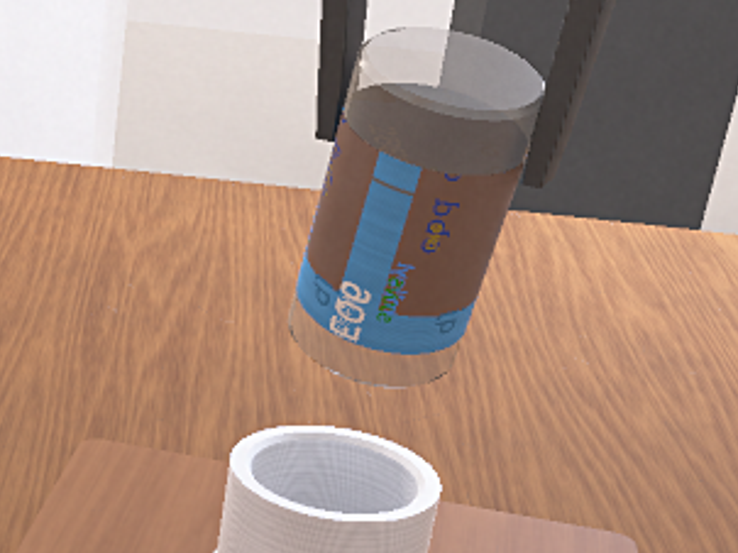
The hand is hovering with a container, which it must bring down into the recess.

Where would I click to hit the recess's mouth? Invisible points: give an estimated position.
(335, 471)

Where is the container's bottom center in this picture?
(370, 340)

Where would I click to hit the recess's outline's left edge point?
(251, 457)

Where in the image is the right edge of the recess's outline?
(419, 485)

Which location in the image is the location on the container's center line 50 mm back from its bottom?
(412, 203)

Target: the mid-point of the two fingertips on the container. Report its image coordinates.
(433, 157)

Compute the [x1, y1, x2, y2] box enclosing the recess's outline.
[251, 434, 419, 511]

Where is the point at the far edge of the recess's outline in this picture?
(341, 436)

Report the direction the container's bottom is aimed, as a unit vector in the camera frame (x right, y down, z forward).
[-0.13, 0.74, 0.66]

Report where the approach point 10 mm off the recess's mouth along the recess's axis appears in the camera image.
(339, 444)

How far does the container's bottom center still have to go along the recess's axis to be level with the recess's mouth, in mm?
48.0 mm

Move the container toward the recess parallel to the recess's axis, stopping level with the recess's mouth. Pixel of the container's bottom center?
(346, 473)

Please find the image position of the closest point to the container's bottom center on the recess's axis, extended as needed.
(358, 338)

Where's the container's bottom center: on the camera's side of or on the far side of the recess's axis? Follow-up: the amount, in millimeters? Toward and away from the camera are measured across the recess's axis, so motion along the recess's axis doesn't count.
camera's side, 0.3 mm

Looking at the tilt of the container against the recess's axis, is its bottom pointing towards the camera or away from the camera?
away

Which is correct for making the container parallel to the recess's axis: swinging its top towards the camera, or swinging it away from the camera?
away

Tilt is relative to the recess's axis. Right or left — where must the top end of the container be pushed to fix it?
It must be pushed to the left.
